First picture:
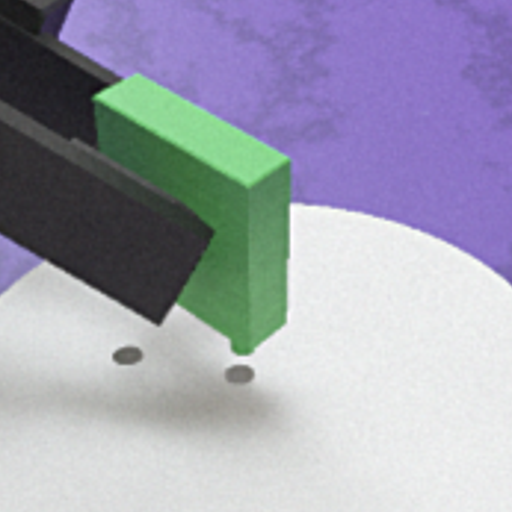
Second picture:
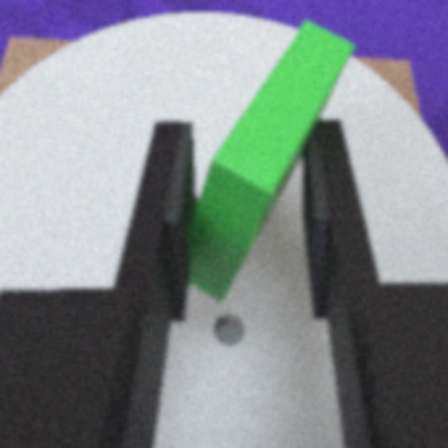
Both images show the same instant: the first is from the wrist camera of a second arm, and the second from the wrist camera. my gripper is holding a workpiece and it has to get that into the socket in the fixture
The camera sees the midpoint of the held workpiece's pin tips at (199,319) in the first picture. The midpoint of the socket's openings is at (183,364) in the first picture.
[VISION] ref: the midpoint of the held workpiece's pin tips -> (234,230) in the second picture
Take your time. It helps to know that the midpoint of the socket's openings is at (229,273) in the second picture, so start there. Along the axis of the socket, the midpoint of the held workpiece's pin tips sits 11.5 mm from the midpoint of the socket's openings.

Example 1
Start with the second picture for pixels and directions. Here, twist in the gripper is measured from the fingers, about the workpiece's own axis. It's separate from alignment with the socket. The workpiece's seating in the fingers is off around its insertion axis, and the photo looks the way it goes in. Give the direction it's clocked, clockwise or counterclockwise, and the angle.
clockwise, 27.1°
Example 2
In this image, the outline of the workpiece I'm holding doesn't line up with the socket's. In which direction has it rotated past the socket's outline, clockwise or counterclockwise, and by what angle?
Clockwise, 27.6°.
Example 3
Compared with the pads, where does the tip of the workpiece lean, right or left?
Left
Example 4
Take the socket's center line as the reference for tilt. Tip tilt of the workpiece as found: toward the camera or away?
As found, the tip is tilted 3.4° toward the camera.
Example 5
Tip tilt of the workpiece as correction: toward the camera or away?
As correction, the tip should be tilted 3.4° away from the camera.
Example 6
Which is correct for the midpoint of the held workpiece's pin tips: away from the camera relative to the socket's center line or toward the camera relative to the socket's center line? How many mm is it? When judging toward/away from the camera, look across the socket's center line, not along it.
3.5 mm away
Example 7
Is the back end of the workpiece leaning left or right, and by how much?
Right, 6.3°
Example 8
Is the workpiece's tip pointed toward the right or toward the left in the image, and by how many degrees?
Toward the left, 6.3°
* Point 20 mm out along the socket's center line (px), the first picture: (178,278)
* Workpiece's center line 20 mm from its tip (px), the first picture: (195,236)
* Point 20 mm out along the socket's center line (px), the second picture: (238,227)
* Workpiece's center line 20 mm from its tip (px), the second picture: (258,174)
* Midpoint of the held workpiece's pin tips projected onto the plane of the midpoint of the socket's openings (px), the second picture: (230,256)
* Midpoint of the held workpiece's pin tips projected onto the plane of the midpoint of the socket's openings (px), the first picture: (201,367)
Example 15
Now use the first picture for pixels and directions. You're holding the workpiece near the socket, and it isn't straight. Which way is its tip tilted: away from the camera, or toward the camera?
away
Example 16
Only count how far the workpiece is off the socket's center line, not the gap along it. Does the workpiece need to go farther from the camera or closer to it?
Farther from the camera, by 1.2 mm.
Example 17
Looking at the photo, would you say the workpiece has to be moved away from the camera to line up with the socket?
Yes
